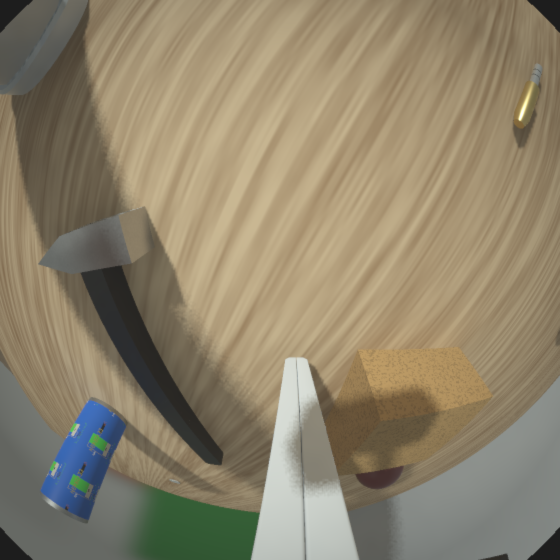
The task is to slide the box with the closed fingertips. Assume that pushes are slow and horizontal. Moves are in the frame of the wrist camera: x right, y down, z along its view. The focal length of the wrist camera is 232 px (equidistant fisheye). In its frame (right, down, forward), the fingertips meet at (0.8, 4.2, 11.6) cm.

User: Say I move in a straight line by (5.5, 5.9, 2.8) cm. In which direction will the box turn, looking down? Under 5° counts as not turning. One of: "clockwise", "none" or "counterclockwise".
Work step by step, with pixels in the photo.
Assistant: The push goes from (296, 360) to (365, 416).
In the photo, it goes mostly right.
The center of mass is at (400, 417). Projected to the push's height, it's at (394, 399).
The push's line passes below the center of mass.
Pushing right, below the center of mass, turns it counterclockwise.
Answer: counterclockwise
